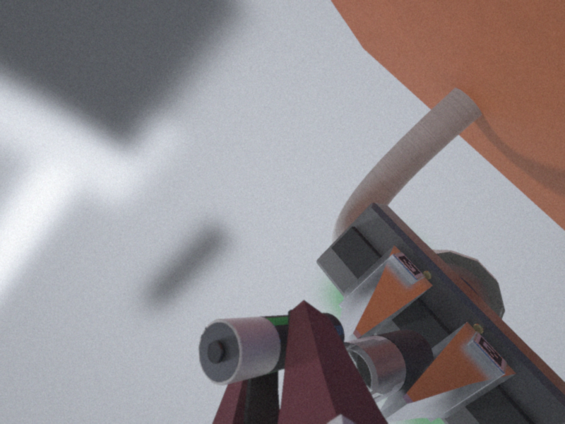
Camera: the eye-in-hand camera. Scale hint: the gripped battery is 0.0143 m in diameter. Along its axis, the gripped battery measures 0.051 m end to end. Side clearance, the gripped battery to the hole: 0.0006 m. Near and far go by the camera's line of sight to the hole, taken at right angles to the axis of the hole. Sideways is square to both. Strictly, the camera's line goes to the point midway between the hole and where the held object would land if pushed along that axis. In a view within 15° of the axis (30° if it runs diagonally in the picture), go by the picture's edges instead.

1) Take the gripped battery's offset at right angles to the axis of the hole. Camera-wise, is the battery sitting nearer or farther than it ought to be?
farther
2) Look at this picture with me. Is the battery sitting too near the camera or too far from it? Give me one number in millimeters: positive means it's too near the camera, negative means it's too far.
-3 mm
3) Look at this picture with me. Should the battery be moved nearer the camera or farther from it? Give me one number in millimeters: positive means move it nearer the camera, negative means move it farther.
+3 mm
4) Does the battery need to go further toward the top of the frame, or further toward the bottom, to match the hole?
Further toward the bottom
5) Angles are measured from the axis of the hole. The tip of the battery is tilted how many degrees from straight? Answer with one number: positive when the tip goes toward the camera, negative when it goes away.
-4°
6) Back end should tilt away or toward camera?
away
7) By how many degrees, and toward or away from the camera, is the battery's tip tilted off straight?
4 degrees, away from the camera.
